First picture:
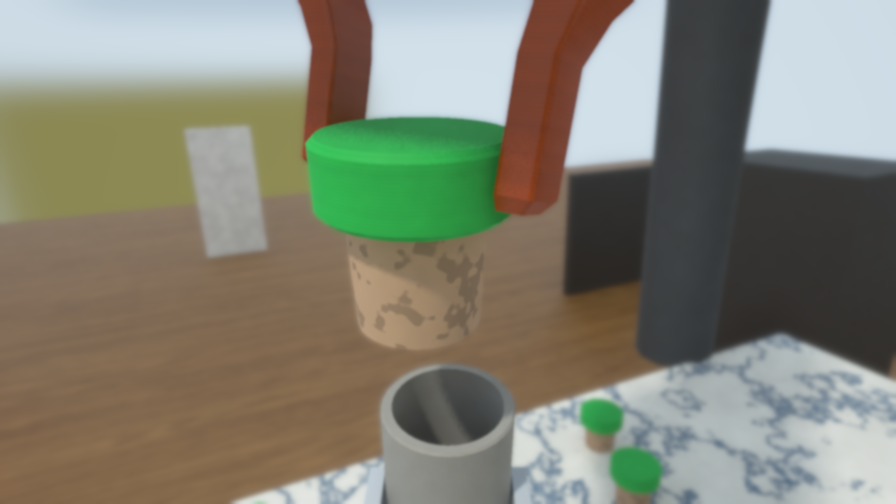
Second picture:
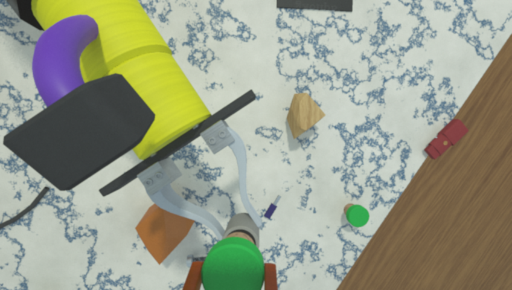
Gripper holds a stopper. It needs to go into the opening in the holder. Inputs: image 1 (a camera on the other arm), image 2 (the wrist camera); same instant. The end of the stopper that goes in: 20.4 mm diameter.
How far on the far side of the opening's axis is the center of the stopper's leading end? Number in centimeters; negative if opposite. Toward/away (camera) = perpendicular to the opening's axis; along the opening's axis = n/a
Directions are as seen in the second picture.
-0.72

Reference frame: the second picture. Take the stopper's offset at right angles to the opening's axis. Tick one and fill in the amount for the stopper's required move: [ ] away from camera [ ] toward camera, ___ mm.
Away from camera, 7.2 mm
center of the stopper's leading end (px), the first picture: (419, 314)
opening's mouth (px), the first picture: (447, 403)
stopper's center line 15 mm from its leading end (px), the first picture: (416, 224)
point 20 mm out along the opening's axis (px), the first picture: (447, 309)
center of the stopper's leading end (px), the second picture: (238, 249)
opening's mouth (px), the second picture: (240, 245)
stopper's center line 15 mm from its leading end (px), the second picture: (235, 262)
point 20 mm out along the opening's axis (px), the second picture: (237, 259)
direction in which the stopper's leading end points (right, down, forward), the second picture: [0.00, -0.02, 1.00]
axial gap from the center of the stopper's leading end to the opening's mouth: 2.22 cm
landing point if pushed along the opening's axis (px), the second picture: (241, 234)
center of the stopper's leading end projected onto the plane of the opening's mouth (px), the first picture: (422, 425)

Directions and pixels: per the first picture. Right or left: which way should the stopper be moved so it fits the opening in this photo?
right

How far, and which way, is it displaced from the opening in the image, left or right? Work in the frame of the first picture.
4.7 mm left
